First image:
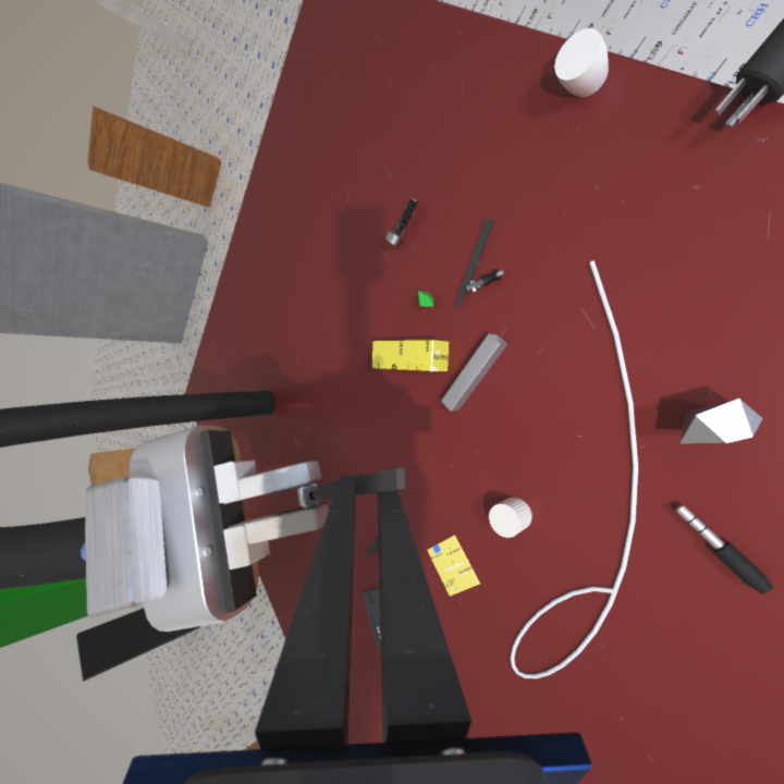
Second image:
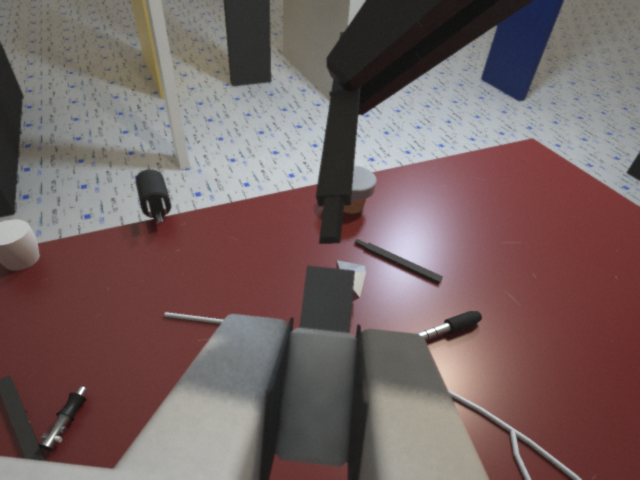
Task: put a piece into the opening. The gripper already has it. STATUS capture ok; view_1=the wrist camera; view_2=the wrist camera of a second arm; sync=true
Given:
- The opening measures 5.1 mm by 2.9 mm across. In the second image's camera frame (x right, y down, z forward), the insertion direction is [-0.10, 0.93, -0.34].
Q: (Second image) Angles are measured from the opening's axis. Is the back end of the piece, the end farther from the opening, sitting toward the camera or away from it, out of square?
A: Away from it
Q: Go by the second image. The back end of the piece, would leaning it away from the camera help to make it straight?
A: No
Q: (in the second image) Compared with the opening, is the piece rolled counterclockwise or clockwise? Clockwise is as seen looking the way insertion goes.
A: clockwise
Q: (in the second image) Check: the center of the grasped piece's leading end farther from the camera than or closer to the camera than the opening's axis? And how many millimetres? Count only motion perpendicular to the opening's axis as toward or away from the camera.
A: farther, 0.8 mm
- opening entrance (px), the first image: [312, 495]
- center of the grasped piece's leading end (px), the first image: [314, 493]
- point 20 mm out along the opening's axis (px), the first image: [316, 496]
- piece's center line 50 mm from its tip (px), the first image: [358, 485]
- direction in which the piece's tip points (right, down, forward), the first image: [-0.54, 0.28, 0.79]
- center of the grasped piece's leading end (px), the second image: [328, 240]
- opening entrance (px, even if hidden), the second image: [330, 273]
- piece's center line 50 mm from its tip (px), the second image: [345, 96]
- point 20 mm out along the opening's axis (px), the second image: [339, 185]
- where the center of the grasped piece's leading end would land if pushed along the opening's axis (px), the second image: [325, 273]
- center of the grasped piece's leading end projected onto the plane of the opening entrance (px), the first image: [313, 493]
